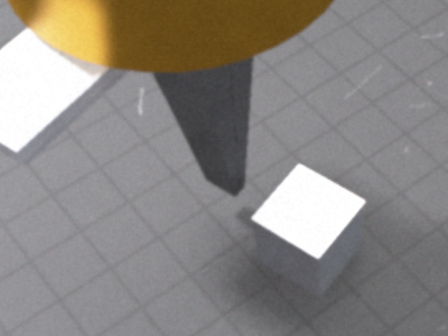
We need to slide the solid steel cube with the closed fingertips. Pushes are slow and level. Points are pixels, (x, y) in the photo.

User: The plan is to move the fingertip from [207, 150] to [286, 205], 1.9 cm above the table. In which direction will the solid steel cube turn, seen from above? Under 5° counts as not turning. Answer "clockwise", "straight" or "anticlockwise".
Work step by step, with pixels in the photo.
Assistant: In the photo, it goes mostly right.
The center of mass is at [309, 231]. Projected to the push's height, it's at [309, 218].
The push's line passes through the center of mass.
Pushing right, through the center of mass, slides it with almost no turn.
Answer: straight
